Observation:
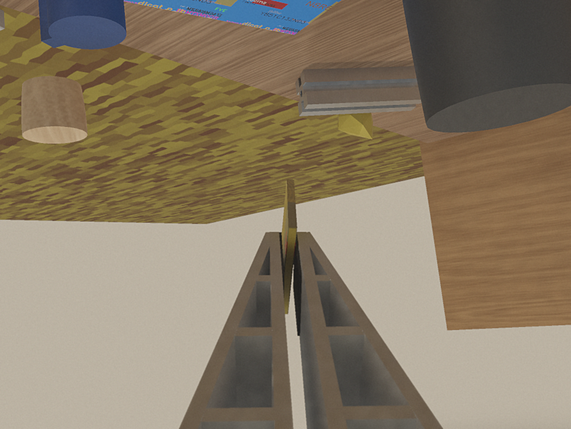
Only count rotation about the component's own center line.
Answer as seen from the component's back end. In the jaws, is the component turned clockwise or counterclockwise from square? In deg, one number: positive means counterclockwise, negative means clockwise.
-4.2
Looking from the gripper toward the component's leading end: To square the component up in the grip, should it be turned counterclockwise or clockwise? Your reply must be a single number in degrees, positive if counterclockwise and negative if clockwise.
+4.2
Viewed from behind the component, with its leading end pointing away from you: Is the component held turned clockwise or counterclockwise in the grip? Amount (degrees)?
Clockwise, 4.2°
